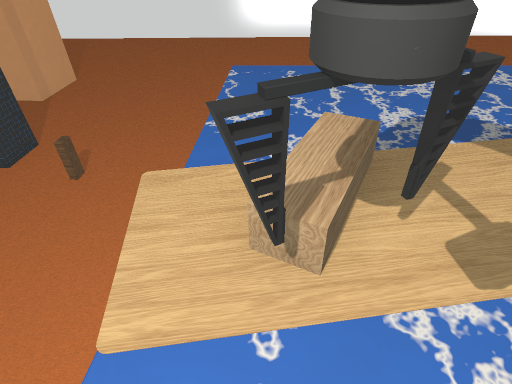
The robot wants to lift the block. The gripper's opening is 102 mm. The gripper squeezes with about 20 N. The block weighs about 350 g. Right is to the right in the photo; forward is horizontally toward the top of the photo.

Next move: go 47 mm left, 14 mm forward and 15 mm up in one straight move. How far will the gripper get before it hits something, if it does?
All the way
